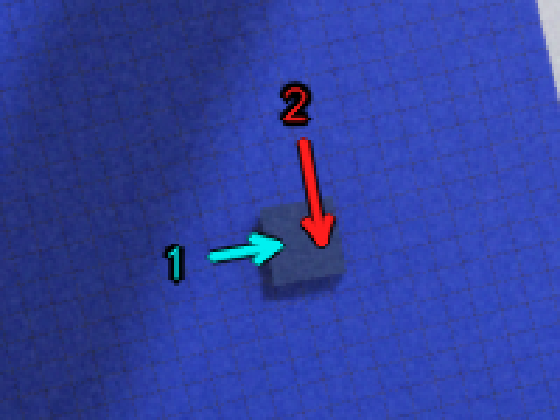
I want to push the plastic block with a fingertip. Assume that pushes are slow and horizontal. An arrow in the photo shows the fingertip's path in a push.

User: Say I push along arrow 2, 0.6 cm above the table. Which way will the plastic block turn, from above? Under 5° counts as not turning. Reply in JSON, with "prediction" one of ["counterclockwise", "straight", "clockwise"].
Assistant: {"prediction": "clockwise"}
